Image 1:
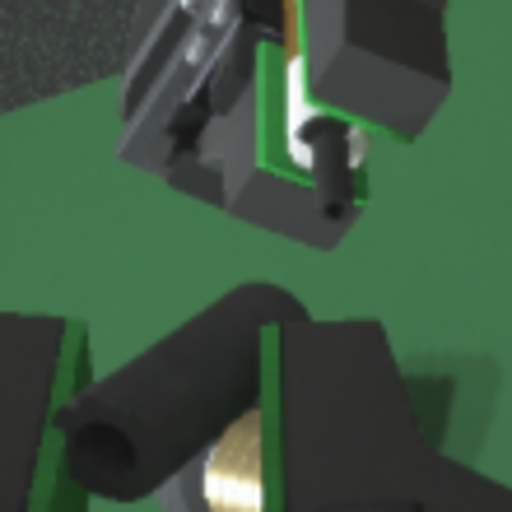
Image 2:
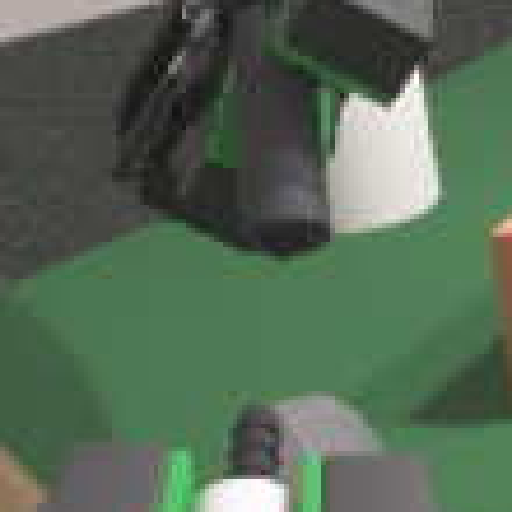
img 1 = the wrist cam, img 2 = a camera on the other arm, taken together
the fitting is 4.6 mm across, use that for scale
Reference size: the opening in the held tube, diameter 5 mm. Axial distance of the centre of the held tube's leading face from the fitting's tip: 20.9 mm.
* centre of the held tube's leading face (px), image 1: (266,324)
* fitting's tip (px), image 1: (336,210)
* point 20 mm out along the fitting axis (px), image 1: (347,331)
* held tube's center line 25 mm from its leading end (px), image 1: (135,428)
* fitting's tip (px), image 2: (259,418)
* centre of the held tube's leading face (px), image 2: (287,239)
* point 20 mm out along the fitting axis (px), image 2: (272,299)
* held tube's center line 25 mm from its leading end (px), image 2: (273,53)
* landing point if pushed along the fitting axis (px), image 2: (275,359)
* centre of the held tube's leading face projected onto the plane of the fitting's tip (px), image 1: (265,197)
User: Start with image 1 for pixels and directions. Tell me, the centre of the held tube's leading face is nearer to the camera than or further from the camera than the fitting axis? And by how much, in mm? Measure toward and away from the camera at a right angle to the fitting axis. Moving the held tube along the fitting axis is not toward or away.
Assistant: nearer, 2.3 mm
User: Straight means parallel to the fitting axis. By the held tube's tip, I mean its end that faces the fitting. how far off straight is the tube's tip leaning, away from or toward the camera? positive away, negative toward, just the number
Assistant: +22°
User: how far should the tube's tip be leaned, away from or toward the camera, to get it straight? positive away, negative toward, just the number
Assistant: -22°
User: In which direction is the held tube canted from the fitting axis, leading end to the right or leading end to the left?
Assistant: right
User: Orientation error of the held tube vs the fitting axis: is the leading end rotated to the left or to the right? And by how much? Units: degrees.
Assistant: right, 22°
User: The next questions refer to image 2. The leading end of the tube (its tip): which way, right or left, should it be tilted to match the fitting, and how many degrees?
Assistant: Left, 9°
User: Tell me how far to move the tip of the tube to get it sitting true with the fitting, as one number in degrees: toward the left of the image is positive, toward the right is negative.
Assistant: 9°
